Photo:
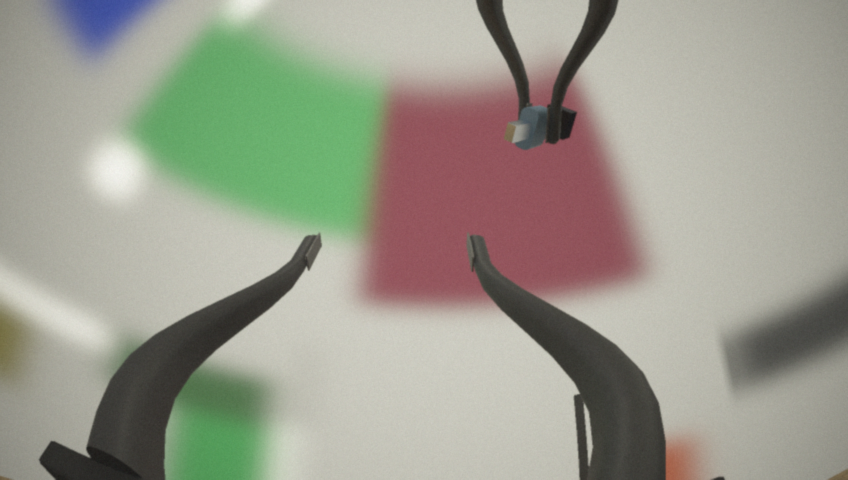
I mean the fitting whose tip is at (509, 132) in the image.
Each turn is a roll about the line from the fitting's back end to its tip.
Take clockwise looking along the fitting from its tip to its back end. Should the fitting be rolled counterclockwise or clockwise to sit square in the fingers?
counterclockwise

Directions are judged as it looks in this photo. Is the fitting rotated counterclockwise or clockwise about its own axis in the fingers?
clockwise
